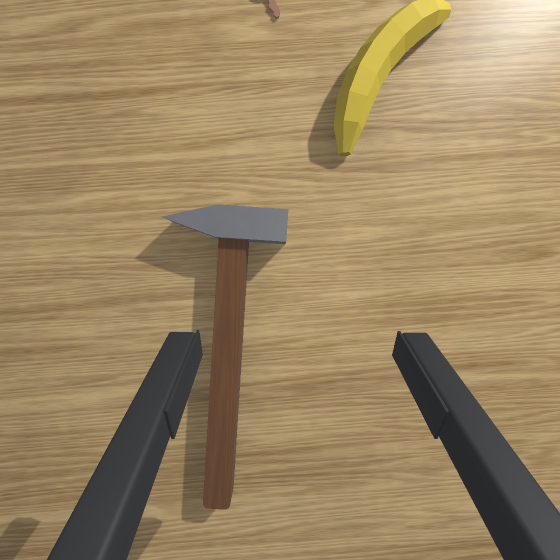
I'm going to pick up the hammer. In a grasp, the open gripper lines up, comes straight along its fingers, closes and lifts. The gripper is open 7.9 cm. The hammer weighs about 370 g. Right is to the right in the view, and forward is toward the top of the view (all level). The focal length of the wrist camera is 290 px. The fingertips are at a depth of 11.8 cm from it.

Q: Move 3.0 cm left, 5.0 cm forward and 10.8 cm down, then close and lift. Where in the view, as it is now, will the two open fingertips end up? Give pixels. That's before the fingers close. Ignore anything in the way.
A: (198, 243) and (300, 244)

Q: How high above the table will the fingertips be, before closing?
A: 1.3 cm

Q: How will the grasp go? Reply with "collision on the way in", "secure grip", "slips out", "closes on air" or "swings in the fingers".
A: secure grip

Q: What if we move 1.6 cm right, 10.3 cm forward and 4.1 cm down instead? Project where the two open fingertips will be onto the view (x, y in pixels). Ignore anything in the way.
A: (249, 132) and (396, 133)

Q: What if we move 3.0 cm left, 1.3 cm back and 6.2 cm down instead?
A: (179, 338) and (306, 338)

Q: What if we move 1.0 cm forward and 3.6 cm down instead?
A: (218, 306) and (367, 306)

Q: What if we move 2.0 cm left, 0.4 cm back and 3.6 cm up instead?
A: (98, 387) and (376, 387)
